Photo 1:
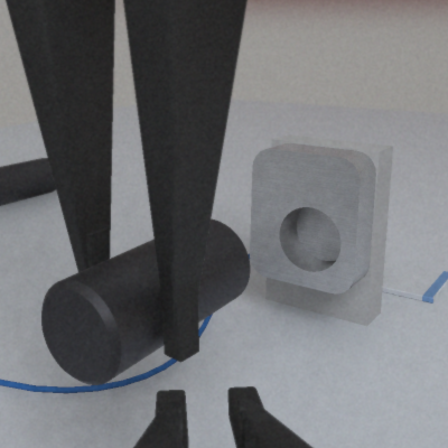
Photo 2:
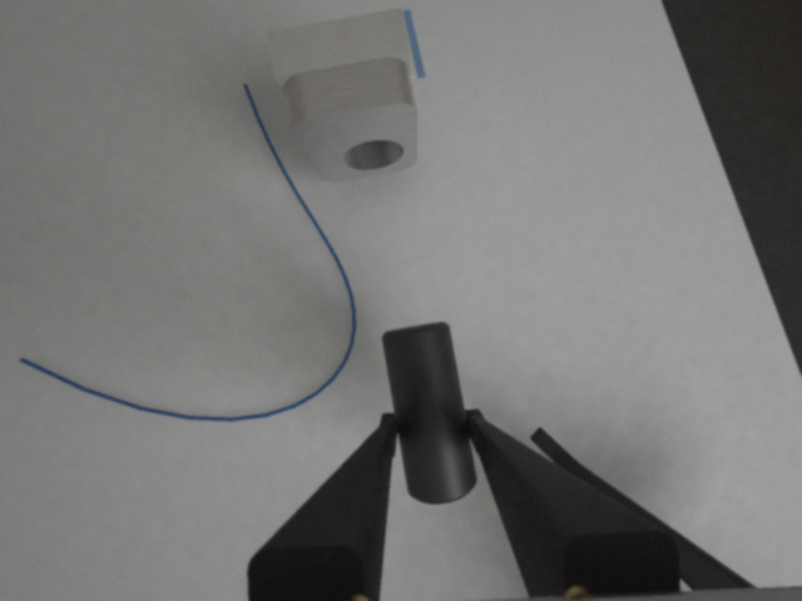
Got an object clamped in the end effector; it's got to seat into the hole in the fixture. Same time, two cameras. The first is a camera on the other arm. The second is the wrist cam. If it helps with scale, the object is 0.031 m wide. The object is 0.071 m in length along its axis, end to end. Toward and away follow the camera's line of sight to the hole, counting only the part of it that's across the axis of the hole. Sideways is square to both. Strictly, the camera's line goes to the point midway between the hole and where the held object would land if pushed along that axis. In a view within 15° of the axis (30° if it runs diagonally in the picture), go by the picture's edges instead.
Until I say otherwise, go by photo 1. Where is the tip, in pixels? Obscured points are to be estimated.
(215, 258)

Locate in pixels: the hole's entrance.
(309, 239)

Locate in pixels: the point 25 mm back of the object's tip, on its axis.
(174, 281)

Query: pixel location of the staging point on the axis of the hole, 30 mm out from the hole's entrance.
(279, 256)

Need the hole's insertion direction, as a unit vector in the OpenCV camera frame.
[0.59, -0.16, 0.79]

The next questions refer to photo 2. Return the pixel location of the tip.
(414, 326)

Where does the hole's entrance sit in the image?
(373, 156)

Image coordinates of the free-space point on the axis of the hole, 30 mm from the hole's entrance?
(384, 212)

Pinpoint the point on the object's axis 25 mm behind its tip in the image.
(424, 382)

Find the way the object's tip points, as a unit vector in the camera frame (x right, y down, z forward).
[-0.17, -0.98, 0.05]

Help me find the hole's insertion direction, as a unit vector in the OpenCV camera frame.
[-0.19, -0.98, 0.09]

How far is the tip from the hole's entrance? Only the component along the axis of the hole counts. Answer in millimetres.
90 mm

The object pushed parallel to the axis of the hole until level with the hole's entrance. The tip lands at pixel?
(379, 138)

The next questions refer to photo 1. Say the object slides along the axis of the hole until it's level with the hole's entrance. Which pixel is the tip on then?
(319, 207)

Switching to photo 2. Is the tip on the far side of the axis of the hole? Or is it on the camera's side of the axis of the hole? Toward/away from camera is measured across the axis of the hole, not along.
Camera's side

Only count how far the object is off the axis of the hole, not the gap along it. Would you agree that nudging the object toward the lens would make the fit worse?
Yes

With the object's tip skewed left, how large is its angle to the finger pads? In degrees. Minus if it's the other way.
8

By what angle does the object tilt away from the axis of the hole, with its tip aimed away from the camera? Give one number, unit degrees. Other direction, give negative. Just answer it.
-2

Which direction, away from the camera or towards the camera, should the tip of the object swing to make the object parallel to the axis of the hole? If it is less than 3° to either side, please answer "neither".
neither
